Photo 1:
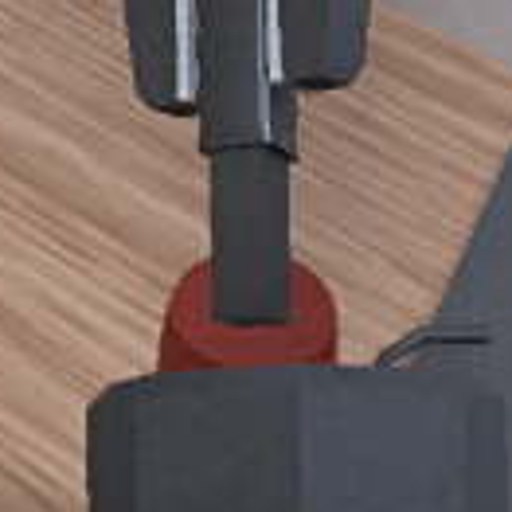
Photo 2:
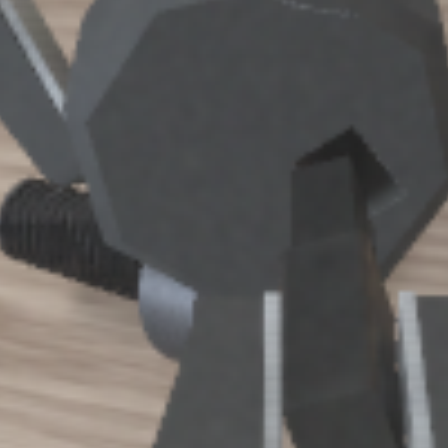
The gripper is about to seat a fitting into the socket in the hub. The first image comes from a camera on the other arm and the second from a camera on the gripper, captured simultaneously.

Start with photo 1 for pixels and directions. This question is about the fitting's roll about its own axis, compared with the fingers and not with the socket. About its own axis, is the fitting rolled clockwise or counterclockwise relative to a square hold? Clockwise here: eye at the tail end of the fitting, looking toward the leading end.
counterclockwise
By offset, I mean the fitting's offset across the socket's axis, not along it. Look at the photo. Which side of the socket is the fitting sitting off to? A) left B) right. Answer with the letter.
B
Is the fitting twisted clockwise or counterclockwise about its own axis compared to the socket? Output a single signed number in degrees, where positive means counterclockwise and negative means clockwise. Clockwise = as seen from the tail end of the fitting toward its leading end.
-18
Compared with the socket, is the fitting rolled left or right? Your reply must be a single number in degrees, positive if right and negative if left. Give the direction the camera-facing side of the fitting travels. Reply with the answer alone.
-18
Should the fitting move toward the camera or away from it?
away
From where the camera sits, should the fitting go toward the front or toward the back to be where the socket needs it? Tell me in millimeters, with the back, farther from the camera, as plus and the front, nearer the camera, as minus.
+2.1 mm
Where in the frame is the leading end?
(252, 323)
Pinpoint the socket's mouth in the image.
(245, 385)
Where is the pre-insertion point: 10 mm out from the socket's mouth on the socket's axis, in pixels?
(243, 282)
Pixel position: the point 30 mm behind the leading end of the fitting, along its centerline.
(246, 12)
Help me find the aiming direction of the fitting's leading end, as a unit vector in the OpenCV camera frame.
[0.02, 1.00, -0.02]
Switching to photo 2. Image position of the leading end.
(332, 197)
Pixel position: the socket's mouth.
(350, 178)
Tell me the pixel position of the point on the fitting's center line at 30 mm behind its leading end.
(342, 384)
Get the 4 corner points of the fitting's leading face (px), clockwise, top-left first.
(290, 169), (349, 153), (373, 225), (315, 240)
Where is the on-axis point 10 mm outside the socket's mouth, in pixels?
(354, 231)
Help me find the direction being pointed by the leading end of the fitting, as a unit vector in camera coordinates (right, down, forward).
[0.04, -0.49, 0.87]
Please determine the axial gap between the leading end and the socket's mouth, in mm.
5.8 mm
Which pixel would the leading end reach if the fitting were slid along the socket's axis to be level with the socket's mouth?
(330, 167)
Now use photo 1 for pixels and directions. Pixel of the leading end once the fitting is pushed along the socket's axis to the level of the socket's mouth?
(253, 383)
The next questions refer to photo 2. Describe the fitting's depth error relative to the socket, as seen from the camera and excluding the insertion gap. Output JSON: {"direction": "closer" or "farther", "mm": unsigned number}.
{"direction": "closer", "mm": 1.4}
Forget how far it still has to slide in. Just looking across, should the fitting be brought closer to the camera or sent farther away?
farther away
